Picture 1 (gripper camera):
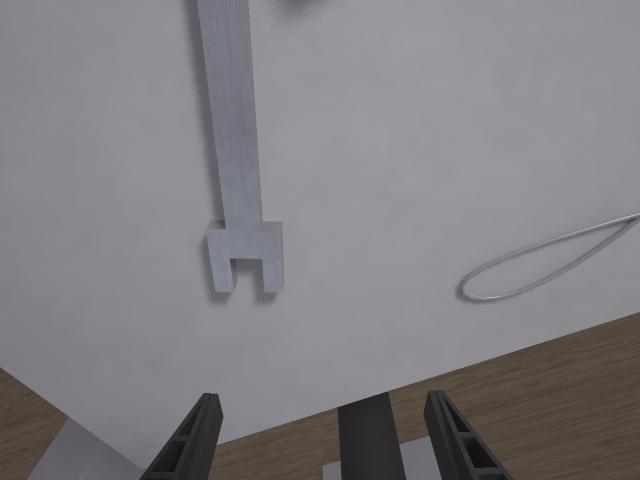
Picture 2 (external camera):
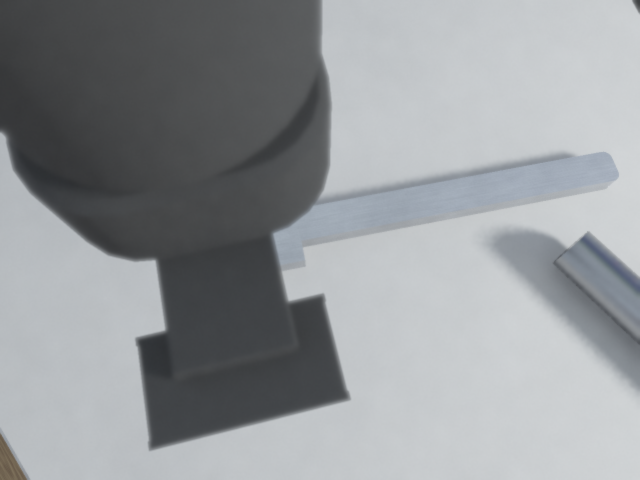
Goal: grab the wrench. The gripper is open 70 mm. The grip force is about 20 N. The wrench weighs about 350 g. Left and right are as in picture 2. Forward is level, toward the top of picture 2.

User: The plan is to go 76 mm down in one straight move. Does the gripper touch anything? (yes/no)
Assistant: no
